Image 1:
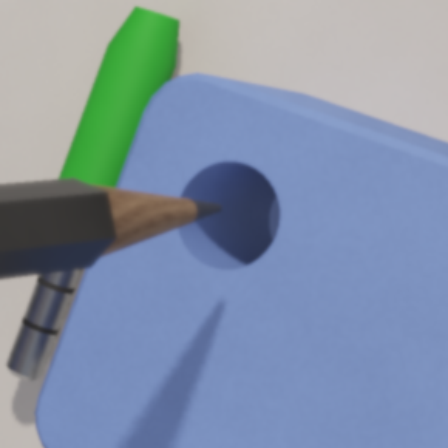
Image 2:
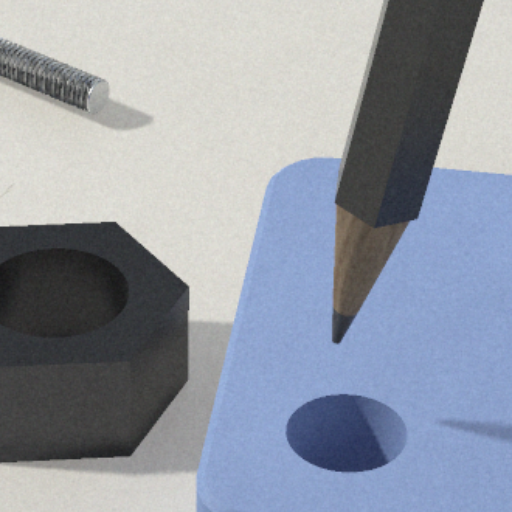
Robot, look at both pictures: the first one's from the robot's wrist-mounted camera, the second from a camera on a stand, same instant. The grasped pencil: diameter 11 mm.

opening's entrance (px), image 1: (227, 215)
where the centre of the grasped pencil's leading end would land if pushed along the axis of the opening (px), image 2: (332, 412)
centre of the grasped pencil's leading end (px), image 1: (218, 207)

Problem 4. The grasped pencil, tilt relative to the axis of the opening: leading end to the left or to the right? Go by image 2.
left

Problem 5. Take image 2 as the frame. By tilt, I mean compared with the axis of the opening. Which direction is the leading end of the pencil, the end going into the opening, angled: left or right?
left
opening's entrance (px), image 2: (346, 432)
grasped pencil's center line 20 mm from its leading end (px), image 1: (112, 219)

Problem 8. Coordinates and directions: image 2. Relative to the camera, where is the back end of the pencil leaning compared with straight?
Toward the camera

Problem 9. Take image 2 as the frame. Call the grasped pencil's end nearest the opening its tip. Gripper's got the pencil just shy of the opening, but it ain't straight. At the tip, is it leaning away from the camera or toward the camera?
Away
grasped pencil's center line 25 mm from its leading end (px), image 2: (377, 195)
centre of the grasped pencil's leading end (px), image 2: (336, 340)
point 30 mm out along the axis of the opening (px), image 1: (116, 209)
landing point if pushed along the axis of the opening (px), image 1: (256, 210)

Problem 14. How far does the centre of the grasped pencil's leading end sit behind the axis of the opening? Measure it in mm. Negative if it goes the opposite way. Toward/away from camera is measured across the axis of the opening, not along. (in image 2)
3.7

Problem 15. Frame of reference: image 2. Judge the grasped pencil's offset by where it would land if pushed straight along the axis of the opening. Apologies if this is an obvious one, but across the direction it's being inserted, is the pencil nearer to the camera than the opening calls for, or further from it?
further
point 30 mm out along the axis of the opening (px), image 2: (358, 231)
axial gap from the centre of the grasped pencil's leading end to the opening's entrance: 11.2 mm

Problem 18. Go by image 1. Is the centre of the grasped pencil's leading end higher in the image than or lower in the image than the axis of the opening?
higher

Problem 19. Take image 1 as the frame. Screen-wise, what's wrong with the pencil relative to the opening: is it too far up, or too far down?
It's too far up on the screen.
